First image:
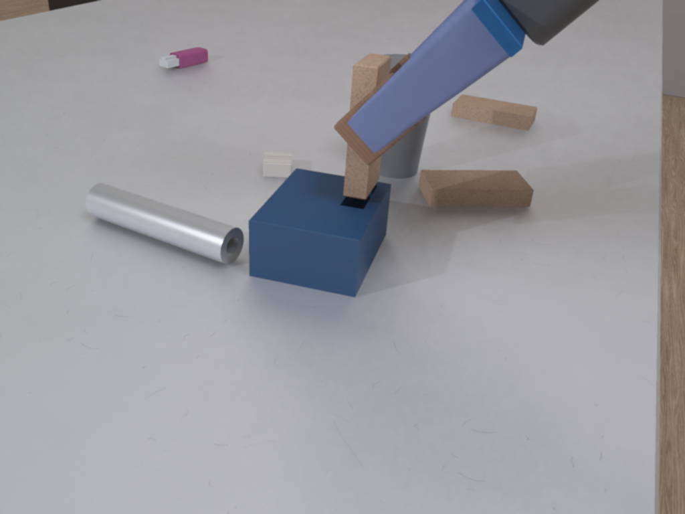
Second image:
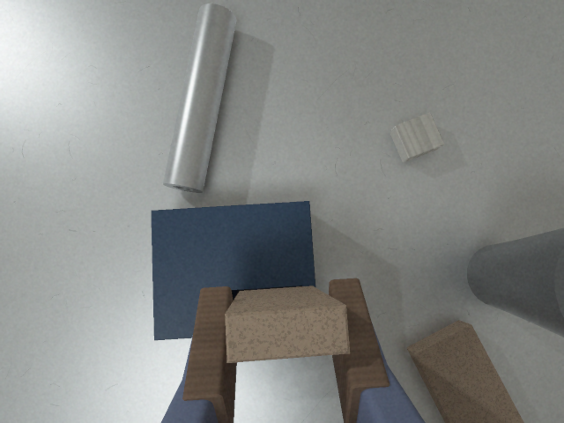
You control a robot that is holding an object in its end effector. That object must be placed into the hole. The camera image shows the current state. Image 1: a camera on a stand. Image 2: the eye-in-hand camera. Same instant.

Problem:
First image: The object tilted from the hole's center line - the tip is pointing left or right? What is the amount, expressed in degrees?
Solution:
0 deg
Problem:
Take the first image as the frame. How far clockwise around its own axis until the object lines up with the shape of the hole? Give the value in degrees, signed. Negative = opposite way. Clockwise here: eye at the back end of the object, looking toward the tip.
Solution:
0
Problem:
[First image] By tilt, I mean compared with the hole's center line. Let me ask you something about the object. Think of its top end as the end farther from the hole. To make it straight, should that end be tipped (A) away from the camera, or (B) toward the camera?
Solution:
B
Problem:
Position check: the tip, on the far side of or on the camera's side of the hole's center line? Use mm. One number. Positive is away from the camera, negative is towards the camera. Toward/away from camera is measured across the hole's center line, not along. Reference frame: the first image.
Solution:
+4.5
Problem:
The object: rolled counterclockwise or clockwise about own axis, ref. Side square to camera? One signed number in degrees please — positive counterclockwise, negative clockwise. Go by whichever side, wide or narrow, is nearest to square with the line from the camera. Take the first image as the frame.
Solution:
-12
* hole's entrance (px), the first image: (359, 195)
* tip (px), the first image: (361, 187)
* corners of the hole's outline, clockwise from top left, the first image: (355, 182), (377, 185), (363, 209), (339, 205)
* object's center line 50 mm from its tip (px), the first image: (369, 94)
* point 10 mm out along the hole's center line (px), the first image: (360, 177)
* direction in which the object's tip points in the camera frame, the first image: [-0.07, 0.88, 0.47]
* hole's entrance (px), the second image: (266, 302)
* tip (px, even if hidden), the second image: (277, 302)
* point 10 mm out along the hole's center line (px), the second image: (265, 305)
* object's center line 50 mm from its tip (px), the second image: (283, 322)
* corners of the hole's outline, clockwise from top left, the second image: (229, 290), (302, 285), (304, 315), (230, 320)
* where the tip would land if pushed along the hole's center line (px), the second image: (277, 301)
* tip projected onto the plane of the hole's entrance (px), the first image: (361, 191)
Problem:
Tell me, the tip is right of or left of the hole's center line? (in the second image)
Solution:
right
